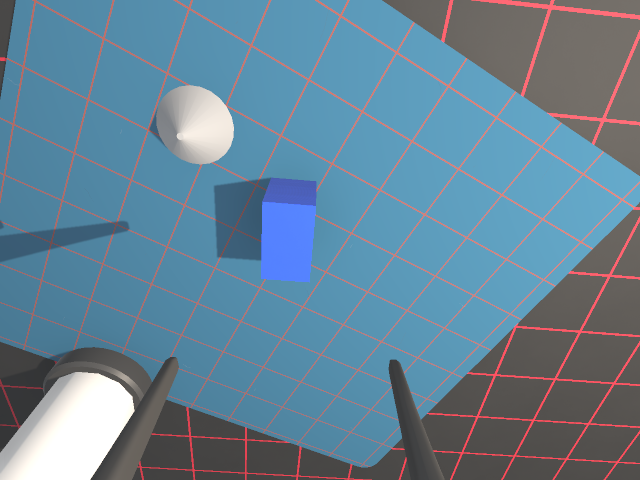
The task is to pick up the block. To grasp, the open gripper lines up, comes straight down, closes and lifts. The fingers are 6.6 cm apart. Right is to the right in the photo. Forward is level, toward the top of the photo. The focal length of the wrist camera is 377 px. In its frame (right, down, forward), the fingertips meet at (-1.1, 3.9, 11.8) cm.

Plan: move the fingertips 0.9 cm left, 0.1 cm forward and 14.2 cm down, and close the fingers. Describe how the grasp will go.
It's held firmly, and lifts cleanly.

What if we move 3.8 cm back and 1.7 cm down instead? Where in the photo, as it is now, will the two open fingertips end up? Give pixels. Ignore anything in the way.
(208, 400) and (374, 402)

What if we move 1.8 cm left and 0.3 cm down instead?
(125, 355) and (331, 357)

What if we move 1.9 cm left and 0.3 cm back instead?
(120, 369) and (328, 371)

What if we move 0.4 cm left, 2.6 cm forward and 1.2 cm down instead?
(162, 270) and (375, 272)

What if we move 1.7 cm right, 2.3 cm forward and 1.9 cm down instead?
(238, 269) and (437, 271)

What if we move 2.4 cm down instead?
(200, 313) and (378, 315)

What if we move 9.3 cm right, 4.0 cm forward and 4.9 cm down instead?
(448, 187) and (621, 190)

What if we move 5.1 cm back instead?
(201, 463) and (377, 464)
